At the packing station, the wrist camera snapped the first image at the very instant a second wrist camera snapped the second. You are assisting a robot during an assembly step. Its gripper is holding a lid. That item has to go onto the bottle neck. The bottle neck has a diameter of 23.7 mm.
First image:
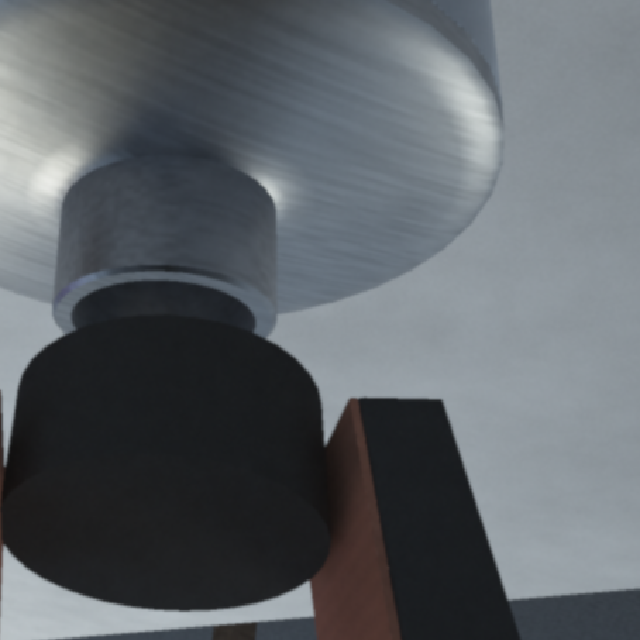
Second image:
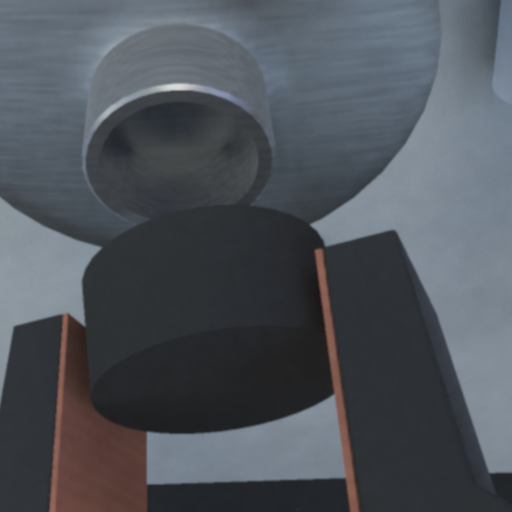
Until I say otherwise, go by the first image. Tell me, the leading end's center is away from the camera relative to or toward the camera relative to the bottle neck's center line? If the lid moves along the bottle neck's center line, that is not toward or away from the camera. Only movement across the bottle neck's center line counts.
toward
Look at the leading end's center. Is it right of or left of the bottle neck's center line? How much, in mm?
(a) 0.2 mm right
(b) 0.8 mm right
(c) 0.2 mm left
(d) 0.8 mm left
b
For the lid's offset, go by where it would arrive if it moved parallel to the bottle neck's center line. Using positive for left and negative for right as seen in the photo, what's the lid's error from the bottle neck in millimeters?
-0.8 mm
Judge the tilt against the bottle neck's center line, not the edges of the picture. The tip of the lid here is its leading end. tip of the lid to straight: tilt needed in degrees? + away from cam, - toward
-13°
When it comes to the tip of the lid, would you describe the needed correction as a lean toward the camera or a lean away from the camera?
Toward
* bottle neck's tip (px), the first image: [162, 323]
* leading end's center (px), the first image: [166, 408]
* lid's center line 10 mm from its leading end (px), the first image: [161, 500]
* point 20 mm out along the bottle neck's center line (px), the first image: [153, 506]
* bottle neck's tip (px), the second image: [178, 166]
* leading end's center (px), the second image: [203, 274]
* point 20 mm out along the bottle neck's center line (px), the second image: [180, 291]
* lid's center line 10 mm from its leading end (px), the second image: [216, 352]
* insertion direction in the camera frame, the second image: [0.04, -0.71, 0.70]
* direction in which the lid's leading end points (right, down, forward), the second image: [-0.09, -0.83, 0.55]
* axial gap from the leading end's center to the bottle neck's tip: 12.2 mm
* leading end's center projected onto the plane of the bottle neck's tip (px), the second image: [199, 202]
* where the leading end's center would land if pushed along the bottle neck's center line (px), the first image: [171, 294]
